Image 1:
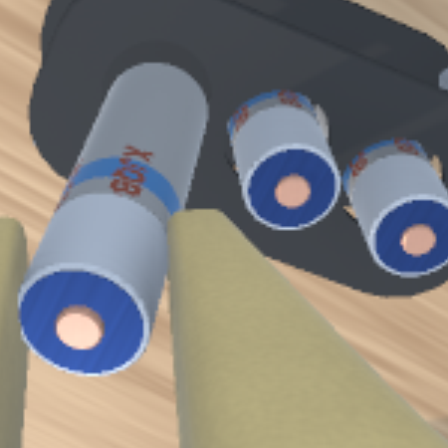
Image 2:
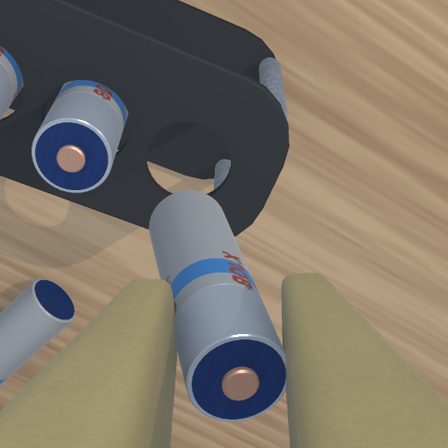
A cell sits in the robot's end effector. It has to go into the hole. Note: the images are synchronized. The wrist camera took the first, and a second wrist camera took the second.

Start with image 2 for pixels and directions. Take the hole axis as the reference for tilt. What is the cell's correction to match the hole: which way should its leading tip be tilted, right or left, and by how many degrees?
Right, 10 degrees

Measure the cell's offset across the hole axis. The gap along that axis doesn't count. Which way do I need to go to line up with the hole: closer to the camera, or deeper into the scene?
Closer to the camera.

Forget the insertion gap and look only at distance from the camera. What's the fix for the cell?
Move it toward the camera.

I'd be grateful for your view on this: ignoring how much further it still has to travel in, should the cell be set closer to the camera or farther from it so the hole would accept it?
closer

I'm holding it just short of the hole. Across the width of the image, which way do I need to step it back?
To the left.

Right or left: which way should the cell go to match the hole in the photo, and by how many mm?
Left, 1.2 mm

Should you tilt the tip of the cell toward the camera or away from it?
toward
